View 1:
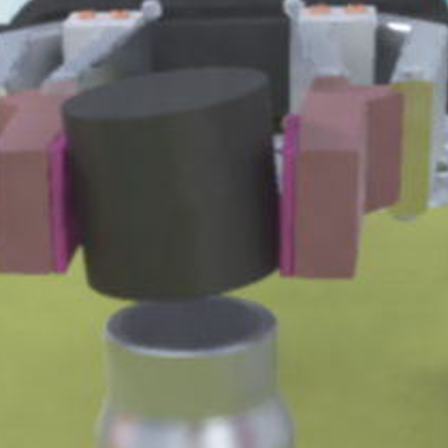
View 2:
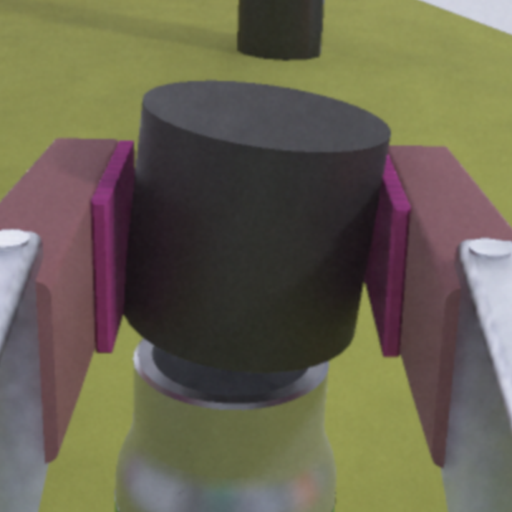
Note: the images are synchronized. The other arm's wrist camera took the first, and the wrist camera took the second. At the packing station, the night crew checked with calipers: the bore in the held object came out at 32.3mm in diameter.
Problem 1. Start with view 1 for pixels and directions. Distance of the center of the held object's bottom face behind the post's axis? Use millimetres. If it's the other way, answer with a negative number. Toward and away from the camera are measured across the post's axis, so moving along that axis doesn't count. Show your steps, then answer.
View 1: bottom at (185, 267), post at (190, 321)
View 2: bottom at (239, 312), post at (232, 352)
Let g be the gap along the axis, d the offset away from view 1's camera, and s the offset to the right in view 1
s ≈ -0.4 mm
In view 1 it looks 9.5 mm out along the axis: 0.94 g + 0.35 d = 9.5
In view 2 it looks 5.9 mm out along the axis: 0.87 g - 0.49 d - 0.05 s = 5.9
Solving: g = 8.8 mm, d = 3.6 mm
=> 3.6
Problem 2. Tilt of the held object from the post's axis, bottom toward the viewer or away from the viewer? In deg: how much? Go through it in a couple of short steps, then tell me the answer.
If it were straight, the held object would be seen about 72° from end-on
It's seen about 72° from end-on
Its rear end leans 72 - 72 = 0°
=> 0°
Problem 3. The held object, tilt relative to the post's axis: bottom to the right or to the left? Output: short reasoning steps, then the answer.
Bottom at (185, 267)
30 mm back along its center line: (164, 101)
If it were straight, that would be at (179, 100)
The difference has a component of 15.1 px to the left
At about 5.92 px/mm, that's 15.1 / 5.92 = 2.6 mm
Its rear end leans asin(2.6 / 30) = 5° that way, so its bottom points to the right
=> right
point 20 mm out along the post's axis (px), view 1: (186, 212)
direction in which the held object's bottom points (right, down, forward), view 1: [0.16, 0.93, 0.33]
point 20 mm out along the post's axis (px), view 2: (237, 235)
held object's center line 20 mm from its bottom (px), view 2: (256, 189)
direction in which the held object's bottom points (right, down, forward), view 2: [-0.14, 0.95, 0.29]
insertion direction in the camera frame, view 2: [-0.06, 0.95, 0.30]
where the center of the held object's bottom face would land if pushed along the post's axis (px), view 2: (236, 364)
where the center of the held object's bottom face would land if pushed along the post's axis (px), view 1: (187, 314)
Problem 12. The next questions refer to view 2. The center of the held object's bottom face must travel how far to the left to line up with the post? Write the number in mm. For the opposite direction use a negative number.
0.8
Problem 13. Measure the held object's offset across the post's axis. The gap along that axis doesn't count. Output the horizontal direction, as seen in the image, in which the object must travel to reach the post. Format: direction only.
left
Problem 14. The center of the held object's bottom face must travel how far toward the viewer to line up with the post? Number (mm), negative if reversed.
-3.6
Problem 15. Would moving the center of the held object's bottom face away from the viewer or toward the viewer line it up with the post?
away
